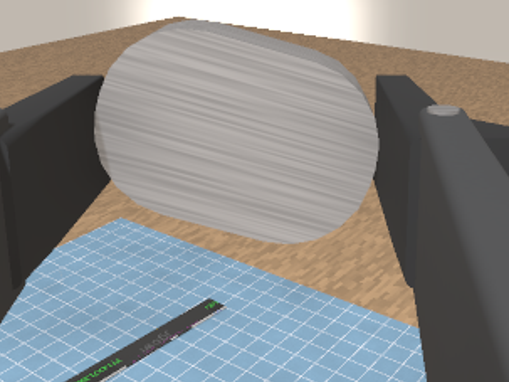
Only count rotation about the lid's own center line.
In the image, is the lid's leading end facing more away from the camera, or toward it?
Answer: Away
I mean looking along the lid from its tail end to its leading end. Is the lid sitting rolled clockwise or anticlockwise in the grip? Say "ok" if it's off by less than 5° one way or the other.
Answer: Clockwise
